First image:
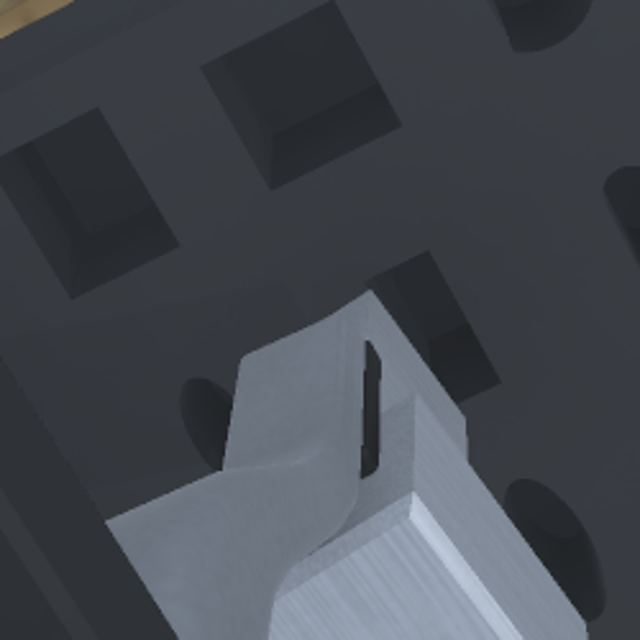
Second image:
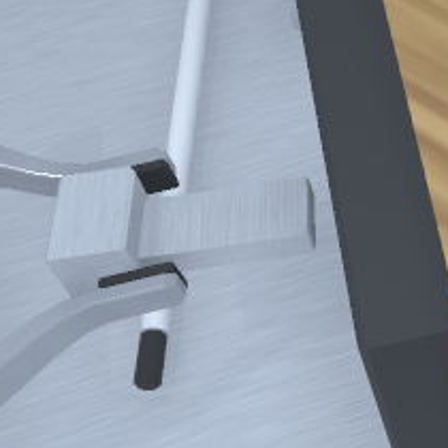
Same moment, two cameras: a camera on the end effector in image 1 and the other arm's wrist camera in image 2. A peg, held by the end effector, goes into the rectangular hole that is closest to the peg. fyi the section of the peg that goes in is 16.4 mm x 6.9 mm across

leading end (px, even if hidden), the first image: [390, 370]
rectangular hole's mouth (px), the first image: [433, 332]
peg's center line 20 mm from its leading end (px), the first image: [384, 467]
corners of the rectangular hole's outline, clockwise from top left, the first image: [363, 281], [428, 249], [501, 382], [437, 413]
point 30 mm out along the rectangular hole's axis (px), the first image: [458, 497]
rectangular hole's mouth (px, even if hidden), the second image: [341, 204]
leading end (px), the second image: [312, 213]
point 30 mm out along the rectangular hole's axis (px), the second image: [206, 232]
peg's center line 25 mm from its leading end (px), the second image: [202, 229]
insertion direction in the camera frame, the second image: [0.97, -0.20, 0.09]
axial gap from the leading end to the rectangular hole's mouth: 7.0 mm
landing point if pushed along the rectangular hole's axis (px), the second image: [343, 207]
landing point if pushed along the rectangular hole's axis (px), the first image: [386, 336]

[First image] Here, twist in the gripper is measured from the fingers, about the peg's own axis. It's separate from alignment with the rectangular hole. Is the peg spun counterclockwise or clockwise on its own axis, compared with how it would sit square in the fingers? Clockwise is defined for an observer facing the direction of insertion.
counterclockwise

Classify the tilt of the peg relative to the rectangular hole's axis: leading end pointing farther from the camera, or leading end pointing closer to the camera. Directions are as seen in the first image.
farther

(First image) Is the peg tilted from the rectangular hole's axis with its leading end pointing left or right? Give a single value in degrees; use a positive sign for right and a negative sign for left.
4

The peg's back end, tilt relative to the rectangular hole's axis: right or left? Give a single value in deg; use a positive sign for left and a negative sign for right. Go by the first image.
4

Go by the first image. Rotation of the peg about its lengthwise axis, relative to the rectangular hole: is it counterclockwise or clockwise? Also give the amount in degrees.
8 deg counterclockwise

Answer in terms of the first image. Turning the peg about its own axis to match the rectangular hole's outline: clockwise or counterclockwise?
clockwise

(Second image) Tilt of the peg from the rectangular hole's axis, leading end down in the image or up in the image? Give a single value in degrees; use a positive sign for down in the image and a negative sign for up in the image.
4

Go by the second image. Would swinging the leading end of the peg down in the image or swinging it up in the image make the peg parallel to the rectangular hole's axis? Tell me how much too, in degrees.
4 deg up

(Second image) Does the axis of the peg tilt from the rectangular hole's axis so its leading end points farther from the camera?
no

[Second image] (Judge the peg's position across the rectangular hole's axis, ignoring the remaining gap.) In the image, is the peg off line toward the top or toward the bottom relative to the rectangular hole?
Toward the bottom

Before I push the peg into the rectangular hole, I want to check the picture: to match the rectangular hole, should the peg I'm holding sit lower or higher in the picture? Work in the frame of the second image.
higher
